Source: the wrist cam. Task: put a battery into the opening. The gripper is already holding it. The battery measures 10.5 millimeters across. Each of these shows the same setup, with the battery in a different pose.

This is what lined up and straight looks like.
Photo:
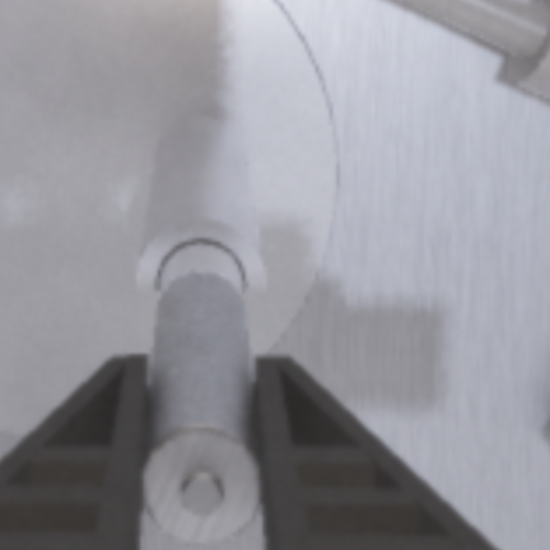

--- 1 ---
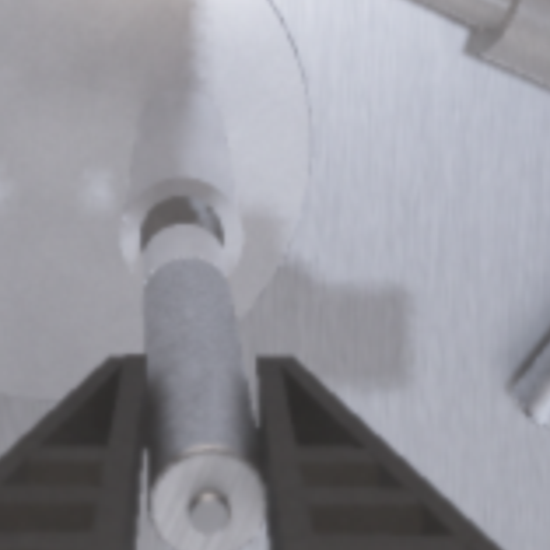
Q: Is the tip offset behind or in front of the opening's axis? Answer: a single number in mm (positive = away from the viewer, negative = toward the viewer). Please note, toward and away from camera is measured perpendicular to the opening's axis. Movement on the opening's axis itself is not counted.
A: 0

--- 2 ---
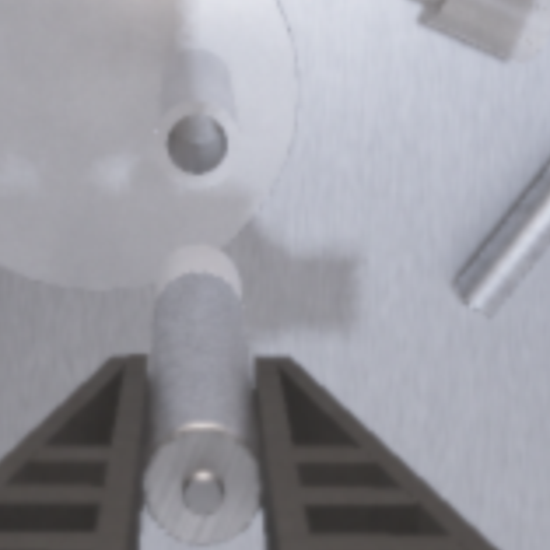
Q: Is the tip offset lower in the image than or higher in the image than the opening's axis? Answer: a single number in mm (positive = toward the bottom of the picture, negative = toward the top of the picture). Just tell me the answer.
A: 0

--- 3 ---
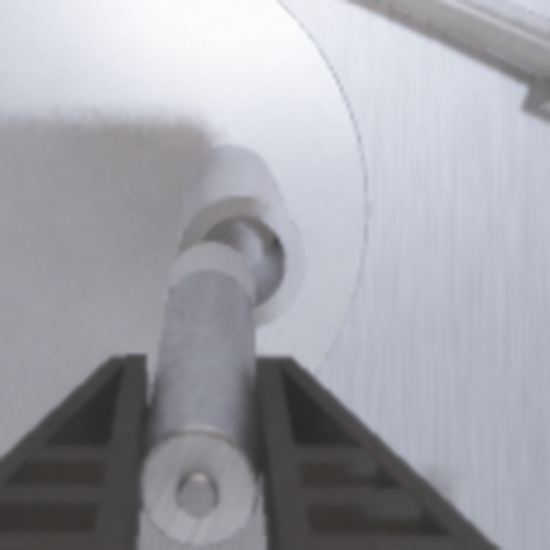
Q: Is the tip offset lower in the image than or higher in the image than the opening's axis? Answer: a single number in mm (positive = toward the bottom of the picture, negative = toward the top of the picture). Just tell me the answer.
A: 2

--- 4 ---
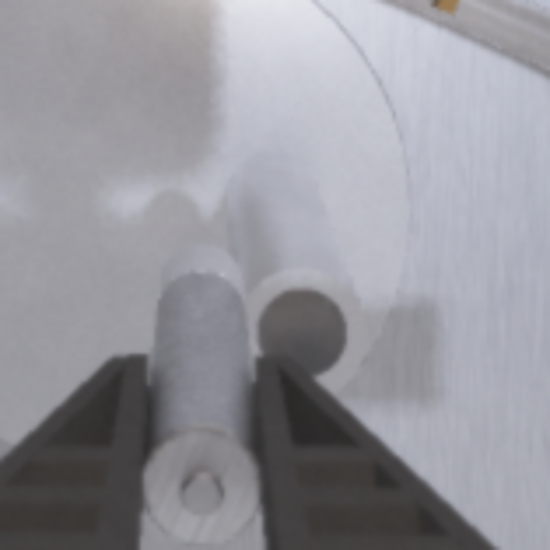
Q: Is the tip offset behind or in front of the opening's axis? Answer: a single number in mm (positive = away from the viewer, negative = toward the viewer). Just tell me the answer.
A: -7

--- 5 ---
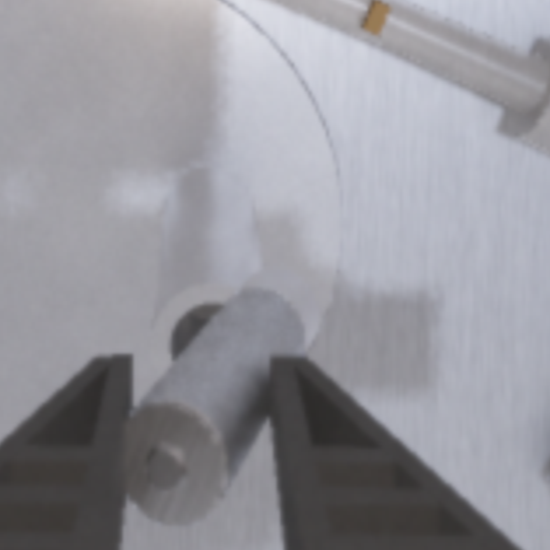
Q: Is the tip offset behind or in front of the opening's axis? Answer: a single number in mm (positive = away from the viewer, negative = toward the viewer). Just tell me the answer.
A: -7

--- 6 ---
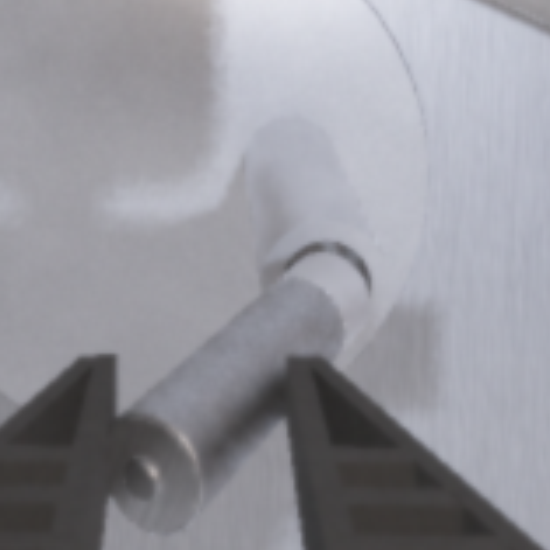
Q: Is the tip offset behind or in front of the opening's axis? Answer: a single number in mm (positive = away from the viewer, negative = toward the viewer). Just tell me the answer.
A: 0

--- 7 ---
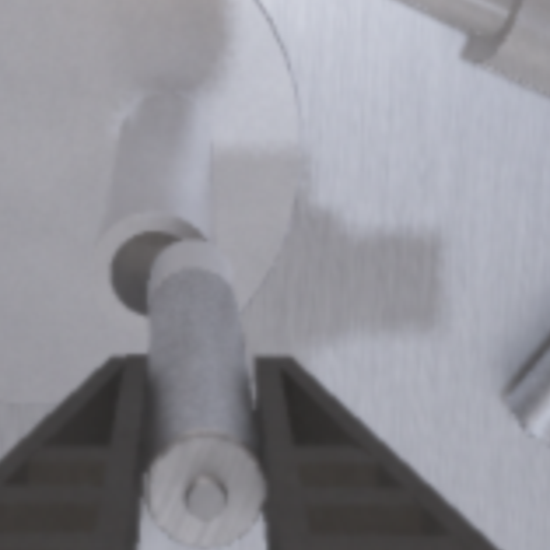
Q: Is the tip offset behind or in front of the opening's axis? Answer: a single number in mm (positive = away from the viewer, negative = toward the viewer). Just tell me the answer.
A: -1
